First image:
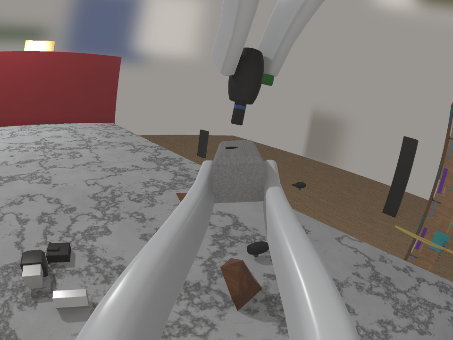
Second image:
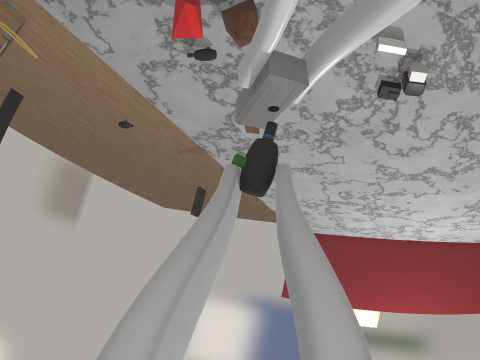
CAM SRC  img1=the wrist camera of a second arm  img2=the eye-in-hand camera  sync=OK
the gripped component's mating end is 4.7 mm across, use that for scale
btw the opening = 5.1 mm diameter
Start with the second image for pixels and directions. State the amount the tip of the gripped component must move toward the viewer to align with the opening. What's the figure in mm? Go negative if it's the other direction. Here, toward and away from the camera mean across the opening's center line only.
-4.3

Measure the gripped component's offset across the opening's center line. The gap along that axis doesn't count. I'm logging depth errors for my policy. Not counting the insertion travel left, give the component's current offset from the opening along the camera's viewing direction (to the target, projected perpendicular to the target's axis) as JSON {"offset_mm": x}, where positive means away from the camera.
{"offset_mm": -4.3}

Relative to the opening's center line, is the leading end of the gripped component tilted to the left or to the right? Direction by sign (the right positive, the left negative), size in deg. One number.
+16

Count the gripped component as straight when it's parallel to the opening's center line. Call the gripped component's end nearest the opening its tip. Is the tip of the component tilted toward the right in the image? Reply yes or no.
yes

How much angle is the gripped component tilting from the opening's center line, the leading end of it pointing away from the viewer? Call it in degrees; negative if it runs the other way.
-1

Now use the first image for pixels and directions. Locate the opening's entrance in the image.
(231, 147)

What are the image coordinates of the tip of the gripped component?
(236, 124)

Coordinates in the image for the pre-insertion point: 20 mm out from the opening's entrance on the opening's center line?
(228, 99)

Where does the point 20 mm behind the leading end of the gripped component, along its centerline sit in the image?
(246, 76)

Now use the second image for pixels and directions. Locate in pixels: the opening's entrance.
(273, 109)

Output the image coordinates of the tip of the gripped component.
(272, 123)

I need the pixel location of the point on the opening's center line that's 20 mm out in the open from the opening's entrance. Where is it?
(274, 149)

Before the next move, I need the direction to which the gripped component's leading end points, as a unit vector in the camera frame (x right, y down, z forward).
[0.30, -0.93, 0.19]

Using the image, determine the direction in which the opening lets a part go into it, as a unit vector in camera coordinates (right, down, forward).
[0.03, -0.97, 0.26]

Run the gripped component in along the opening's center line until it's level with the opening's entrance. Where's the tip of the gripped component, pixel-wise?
(271, 104)

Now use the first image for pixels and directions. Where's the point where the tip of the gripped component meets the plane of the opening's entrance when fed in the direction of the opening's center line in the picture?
(237, 148)
